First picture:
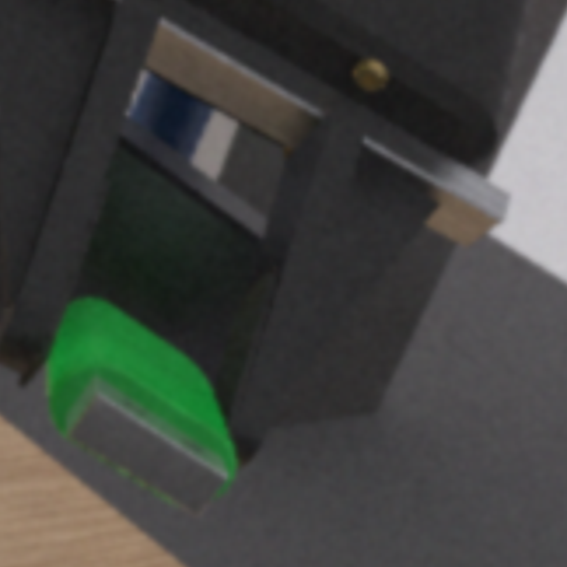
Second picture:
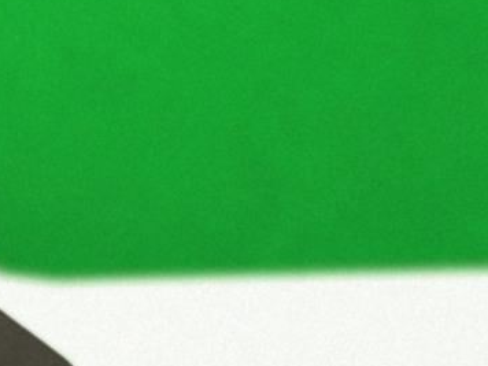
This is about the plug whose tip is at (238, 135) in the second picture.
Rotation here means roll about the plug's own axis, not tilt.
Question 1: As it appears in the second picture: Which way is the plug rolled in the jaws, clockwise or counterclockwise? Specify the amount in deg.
counterclockwise, 10°
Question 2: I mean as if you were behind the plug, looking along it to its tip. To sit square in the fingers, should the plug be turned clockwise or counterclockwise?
clockwise
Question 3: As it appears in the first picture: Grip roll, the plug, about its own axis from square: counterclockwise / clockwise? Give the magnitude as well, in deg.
clockwise, 10°
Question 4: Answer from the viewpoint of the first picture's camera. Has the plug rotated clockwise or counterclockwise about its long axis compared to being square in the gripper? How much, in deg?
clockwise, 10°
